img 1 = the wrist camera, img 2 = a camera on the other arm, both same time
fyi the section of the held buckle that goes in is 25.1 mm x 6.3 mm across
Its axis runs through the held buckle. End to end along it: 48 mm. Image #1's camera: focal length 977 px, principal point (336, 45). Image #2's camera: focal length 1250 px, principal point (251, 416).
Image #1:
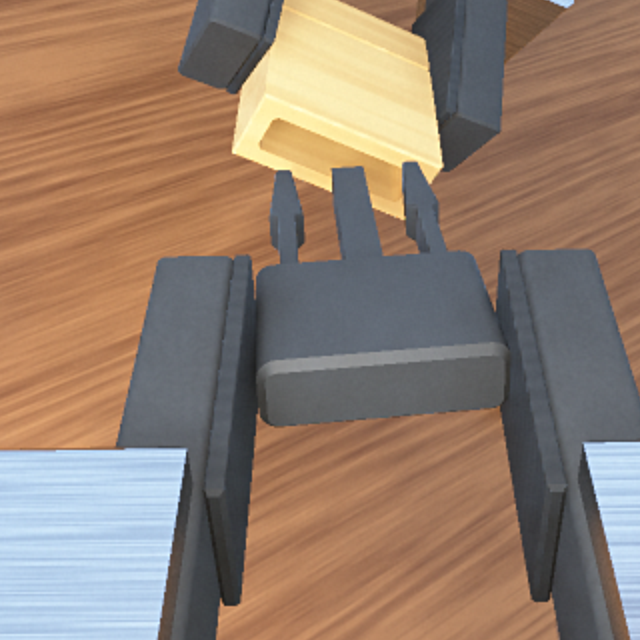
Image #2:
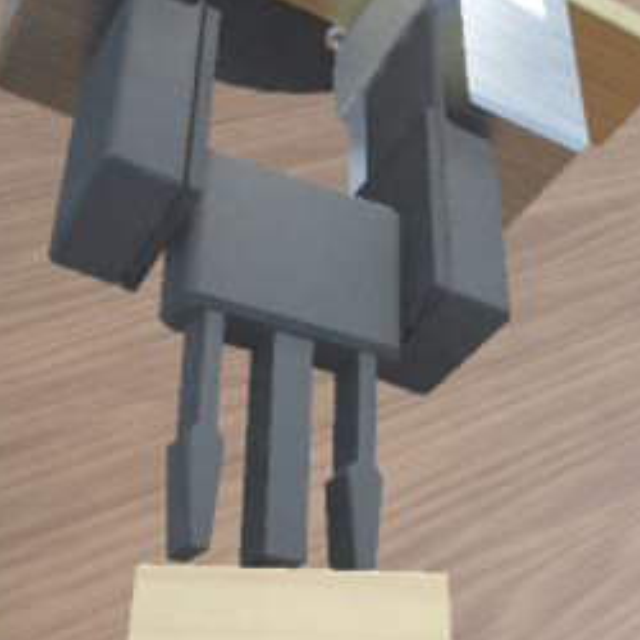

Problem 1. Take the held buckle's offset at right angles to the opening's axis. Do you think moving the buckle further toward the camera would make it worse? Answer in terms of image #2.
No
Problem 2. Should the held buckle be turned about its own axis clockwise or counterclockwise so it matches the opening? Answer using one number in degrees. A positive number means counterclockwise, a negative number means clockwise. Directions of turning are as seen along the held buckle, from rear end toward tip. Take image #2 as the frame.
-28
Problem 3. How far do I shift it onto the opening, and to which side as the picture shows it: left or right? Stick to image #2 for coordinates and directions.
2.1 mm to the right
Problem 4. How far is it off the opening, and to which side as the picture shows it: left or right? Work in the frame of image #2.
2.1 mm to the left
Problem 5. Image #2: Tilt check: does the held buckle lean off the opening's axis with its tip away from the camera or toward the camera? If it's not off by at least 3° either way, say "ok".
Away
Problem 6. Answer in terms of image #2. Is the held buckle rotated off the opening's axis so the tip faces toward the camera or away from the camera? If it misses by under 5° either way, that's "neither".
Away
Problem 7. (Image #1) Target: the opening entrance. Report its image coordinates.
(337, 161)
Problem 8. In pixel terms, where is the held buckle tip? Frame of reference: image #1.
(347, 183)
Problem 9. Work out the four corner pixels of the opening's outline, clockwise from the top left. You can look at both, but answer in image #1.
(274, 116), (417, 174), (397, 203), (256, 147)
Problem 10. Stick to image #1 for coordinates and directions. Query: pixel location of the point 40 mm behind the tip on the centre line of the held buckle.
(377, 343)
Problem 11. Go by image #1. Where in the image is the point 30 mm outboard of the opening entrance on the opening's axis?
(336, 299)
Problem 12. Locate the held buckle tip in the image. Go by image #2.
(272, 570)
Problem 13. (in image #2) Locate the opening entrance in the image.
(291, 596)
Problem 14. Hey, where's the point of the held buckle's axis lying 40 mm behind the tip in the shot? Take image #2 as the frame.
(285, 252)
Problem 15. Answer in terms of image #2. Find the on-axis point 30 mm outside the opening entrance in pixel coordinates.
(297, 373)
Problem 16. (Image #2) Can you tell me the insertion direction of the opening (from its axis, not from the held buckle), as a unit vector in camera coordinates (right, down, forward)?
[-0.05, 0.81, -0.58]
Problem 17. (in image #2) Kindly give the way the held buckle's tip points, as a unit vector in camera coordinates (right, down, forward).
[-0.05, 0.92, -0.40]
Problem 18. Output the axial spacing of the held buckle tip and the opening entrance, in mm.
3.5 mm
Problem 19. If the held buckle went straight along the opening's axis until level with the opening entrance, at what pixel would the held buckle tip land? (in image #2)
(270, 599)
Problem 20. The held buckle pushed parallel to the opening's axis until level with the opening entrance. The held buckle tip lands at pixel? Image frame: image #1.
(347, 169)
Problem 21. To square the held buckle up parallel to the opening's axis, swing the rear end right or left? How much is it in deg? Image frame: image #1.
Left, 5°
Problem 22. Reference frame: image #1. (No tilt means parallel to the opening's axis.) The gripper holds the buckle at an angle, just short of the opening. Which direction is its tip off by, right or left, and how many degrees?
Left, 5 degrees
